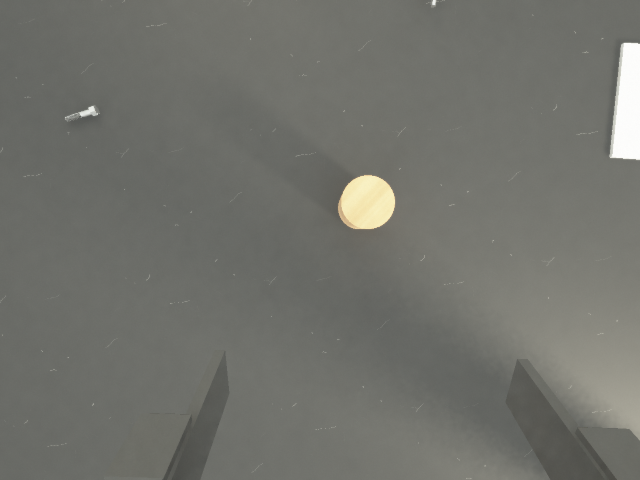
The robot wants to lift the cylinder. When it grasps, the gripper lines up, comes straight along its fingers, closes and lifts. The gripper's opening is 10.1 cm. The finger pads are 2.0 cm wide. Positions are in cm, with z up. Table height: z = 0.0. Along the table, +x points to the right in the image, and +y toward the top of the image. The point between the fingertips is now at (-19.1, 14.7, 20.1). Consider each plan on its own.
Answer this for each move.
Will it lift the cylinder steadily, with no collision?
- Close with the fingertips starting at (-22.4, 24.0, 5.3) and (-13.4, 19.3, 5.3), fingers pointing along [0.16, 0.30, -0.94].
Yes
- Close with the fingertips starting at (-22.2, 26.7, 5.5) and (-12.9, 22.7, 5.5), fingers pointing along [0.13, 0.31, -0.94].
No
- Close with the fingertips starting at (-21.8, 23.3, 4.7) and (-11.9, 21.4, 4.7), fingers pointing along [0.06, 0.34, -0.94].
Yes
